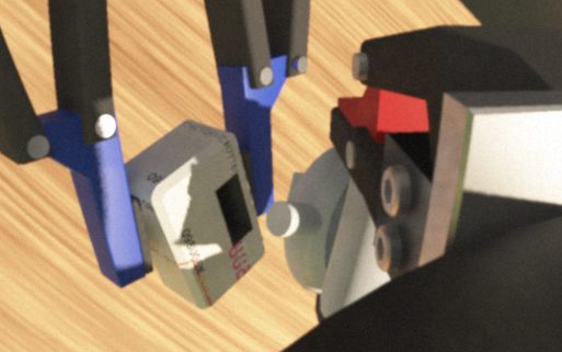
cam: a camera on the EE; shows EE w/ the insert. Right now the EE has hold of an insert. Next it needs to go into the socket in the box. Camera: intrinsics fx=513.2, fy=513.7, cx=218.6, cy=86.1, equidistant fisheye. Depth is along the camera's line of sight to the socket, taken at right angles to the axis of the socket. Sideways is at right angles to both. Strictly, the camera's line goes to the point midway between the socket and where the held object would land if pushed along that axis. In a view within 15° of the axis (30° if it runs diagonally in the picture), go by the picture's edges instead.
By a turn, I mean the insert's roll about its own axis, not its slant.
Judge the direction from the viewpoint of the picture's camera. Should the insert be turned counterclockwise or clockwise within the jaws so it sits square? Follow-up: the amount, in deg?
Counterclockwise, 21.9 degrees
